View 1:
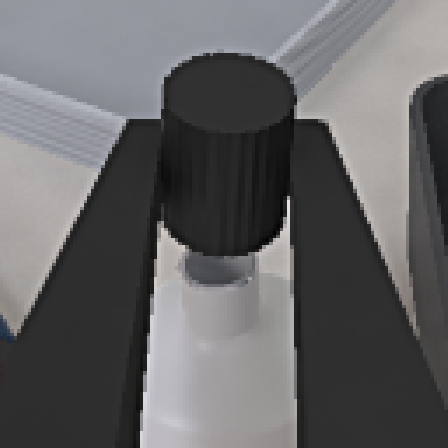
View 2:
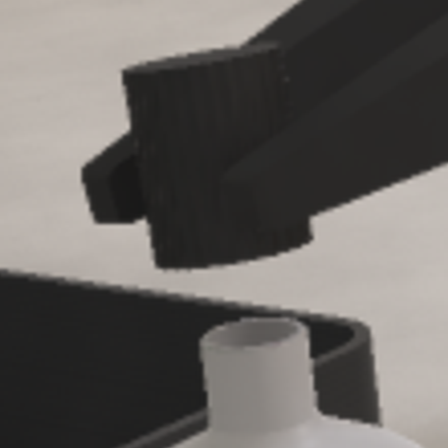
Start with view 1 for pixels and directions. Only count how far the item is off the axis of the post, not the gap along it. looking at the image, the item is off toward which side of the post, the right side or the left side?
the right side

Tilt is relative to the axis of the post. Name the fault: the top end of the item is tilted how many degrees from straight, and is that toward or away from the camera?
3 degrees toward the camera

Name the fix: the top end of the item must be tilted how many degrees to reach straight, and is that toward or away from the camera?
3 degrees away from the camera

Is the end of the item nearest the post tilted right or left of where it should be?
left

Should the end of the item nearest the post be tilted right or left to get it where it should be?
right

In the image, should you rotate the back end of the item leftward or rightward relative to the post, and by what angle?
Leftward, 6°
